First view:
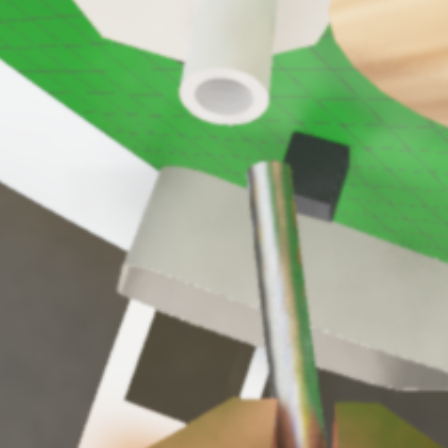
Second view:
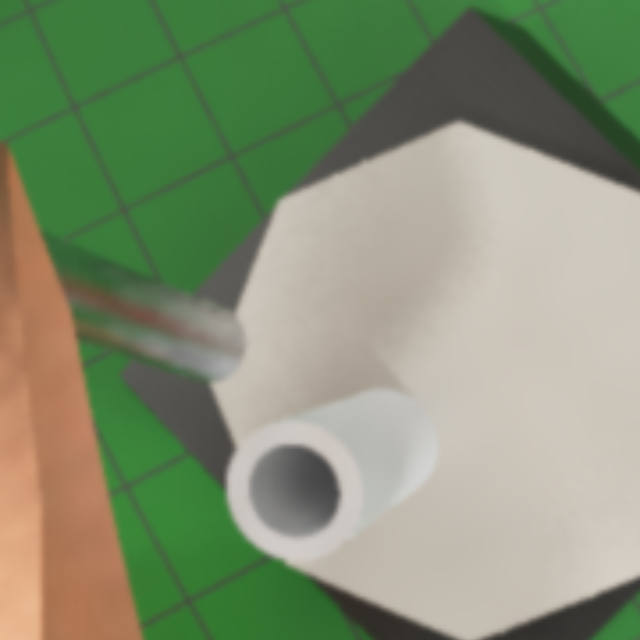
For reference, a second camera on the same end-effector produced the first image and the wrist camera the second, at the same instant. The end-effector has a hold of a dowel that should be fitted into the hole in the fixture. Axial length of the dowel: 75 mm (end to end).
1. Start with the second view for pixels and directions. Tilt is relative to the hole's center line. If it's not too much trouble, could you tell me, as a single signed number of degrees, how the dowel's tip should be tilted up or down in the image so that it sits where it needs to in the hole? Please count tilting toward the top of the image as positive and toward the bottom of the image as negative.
+14°

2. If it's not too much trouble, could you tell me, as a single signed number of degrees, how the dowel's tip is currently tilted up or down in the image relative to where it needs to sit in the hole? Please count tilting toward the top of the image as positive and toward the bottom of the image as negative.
-14°

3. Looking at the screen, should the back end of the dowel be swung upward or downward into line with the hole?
downward

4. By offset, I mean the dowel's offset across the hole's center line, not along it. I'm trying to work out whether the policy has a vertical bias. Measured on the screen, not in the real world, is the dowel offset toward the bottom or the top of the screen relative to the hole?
Top

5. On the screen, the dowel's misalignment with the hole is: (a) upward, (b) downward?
(a) upward

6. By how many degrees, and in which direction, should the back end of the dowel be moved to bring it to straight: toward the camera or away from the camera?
5°, toward the camera

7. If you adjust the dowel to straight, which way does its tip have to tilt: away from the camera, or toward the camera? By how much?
Away from the camera, 5 degrees

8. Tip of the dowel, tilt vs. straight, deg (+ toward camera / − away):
5°

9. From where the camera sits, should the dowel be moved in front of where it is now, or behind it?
in front
